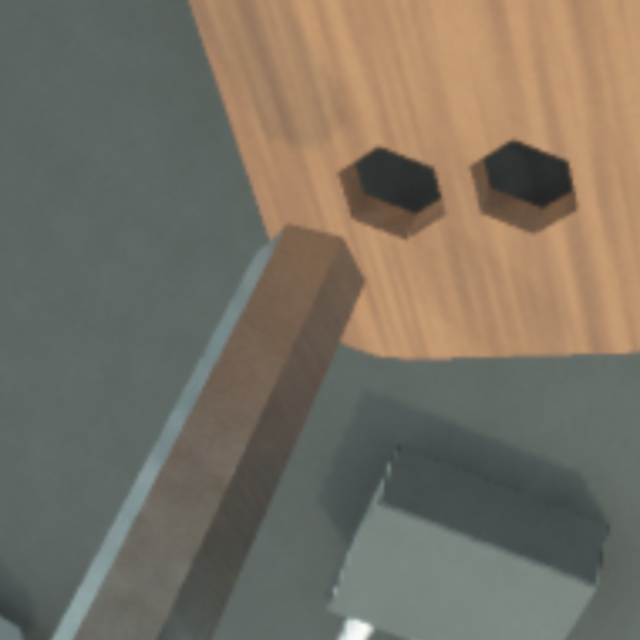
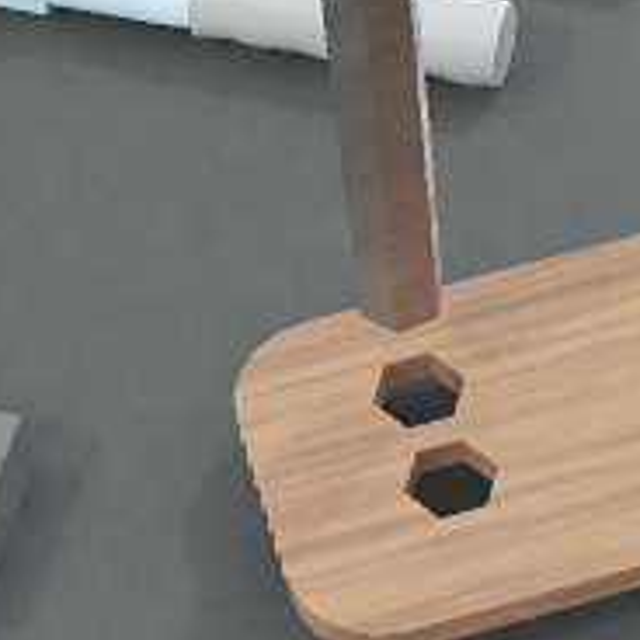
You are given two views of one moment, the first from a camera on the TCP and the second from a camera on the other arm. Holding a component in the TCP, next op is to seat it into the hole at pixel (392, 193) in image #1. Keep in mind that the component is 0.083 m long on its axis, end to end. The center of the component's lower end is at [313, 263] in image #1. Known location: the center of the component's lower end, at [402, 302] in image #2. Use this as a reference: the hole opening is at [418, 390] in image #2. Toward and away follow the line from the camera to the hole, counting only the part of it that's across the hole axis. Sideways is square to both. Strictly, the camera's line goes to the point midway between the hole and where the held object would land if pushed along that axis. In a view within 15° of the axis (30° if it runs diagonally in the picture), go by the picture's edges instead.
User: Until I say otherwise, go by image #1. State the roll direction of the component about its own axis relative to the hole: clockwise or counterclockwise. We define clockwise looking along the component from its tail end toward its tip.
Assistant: counterclockwise
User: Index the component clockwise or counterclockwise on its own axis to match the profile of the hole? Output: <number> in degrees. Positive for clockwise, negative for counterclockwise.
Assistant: +9
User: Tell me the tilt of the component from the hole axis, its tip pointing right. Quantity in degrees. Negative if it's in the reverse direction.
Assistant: 0
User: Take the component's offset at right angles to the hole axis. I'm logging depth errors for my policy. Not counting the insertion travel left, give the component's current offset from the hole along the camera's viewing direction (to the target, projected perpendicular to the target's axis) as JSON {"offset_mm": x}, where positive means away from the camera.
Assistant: {"offset_mm": 2}
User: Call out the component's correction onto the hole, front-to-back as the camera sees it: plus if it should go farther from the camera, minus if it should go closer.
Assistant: -2 mm
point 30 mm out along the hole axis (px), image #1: [288, 429]
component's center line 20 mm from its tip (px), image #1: [233, 428]
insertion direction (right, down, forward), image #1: [0.12, -0.57, 0.82]
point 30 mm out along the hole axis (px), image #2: [400, 206]
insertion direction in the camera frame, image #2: [0.02, 0.59, 0.81]
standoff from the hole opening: 0.010 m
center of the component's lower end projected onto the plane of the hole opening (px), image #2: [408, 359]
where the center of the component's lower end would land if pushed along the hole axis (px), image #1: [345, 195]
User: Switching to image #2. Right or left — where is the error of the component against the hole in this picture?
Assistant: Left
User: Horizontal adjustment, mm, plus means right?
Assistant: 1 mm
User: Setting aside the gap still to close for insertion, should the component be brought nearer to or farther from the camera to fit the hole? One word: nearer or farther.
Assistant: nearer
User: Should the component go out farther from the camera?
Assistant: No
